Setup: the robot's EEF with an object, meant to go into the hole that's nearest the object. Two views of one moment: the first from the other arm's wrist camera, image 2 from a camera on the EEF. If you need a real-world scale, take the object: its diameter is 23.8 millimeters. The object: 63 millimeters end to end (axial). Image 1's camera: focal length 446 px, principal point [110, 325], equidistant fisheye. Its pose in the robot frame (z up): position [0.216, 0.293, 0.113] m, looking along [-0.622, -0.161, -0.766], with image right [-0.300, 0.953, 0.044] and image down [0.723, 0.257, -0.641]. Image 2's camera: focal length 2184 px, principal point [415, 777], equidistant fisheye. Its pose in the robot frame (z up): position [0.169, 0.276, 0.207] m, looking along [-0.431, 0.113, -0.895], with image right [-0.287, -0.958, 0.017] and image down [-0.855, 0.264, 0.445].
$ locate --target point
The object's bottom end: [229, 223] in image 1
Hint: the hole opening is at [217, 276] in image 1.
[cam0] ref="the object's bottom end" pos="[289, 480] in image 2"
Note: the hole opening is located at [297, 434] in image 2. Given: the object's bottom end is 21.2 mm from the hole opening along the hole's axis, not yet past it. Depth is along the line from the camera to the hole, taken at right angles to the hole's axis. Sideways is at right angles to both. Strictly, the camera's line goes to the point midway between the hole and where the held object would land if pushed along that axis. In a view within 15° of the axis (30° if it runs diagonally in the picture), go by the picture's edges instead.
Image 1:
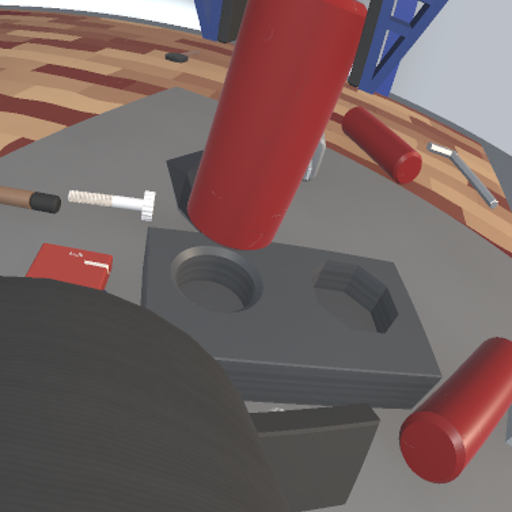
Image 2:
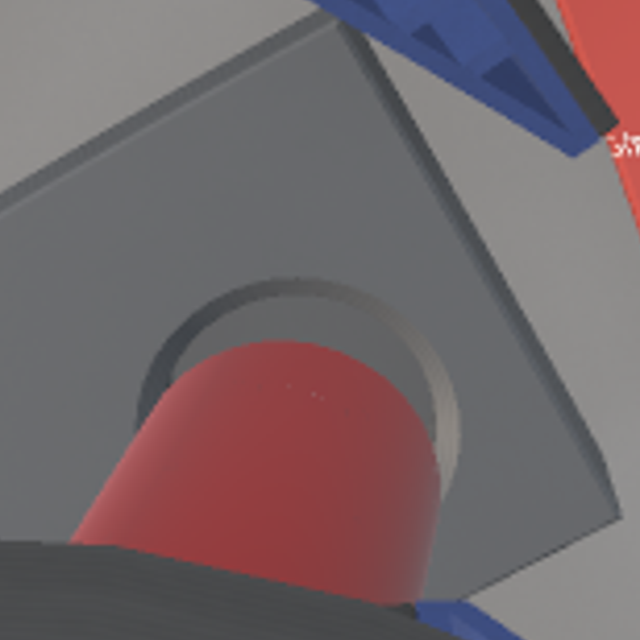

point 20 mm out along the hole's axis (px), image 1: [232, 222]
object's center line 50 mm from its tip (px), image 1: [297, 42]
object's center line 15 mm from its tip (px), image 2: [261, 549]
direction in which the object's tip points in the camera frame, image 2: [0.08, -0.46, 0.89]
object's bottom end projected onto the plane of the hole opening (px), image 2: [298, 402]
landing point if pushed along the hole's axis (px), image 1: [213, 282]
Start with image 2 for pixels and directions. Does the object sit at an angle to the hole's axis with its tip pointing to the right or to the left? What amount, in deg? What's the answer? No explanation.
right, 5 deg
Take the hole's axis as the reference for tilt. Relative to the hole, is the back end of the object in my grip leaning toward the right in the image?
No
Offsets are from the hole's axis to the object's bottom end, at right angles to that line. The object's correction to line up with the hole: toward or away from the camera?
Away
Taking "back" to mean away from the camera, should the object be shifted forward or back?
back
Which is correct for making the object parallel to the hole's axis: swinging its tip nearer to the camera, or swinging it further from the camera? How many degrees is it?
further, 1 deg
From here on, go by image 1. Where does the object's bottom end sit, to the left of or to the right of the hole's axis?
left
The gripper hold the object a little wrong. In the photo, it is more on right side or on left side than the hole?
Left side
